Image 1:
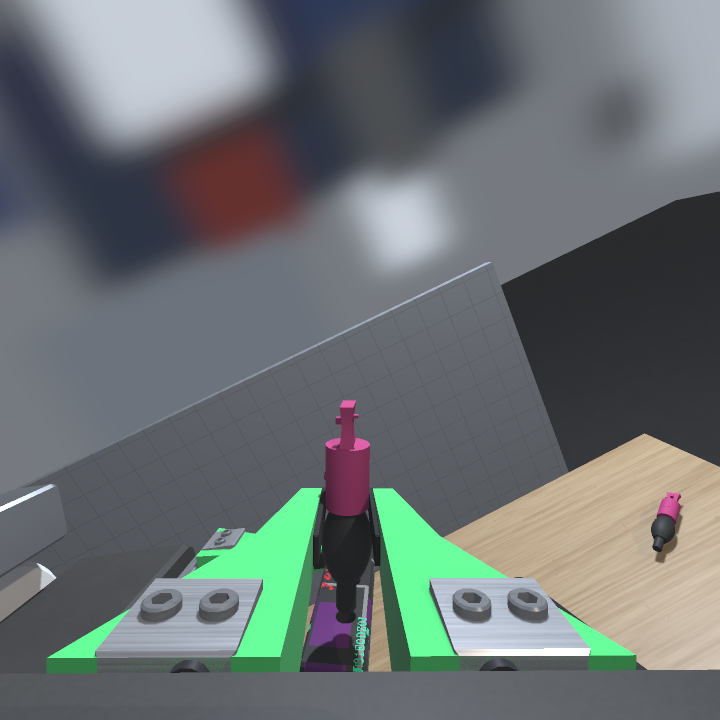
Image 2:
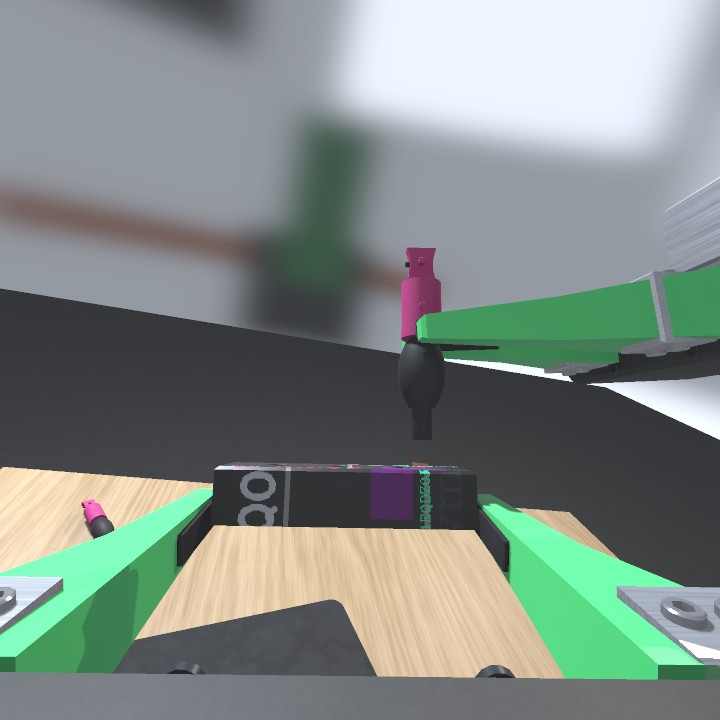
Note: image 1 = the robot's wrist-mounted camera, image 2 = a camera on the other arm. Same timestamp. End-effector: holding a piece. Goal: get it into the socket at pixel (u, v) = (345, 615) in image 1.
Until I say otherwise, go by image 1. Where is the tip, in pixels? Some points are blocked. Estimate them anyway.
(346, 606)
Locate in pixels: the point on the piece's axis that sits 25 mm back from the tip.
(346, 530)
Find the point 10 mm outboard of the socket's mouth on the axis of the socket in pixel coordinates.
(346, 587)
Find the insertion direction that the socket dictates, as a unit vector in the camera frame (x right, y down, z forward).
[-0.01, 0.99, 0.10]
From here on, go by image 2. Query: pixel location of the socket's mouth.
(400, 467)
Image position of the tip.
(422, 439)
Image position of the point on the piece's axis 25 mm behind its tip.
(421, 362)
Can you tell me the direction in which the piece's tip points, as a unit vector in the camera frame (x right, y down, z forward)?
[-0.02, 0.98, -0.18]
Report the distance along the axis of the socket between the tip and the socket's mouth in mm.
9 mm
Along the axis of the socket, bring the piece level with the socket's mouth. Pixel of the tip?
(422, 467)
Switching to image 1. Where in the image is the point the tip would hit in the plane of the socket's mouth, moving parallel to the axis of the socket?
(345, 631)
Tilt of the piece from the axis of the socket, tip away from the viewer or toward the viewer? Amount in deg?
0°
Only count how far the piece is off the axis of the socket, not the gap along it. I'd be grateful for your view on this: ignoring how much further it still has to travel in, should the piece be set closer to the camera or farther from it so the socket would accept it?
farther
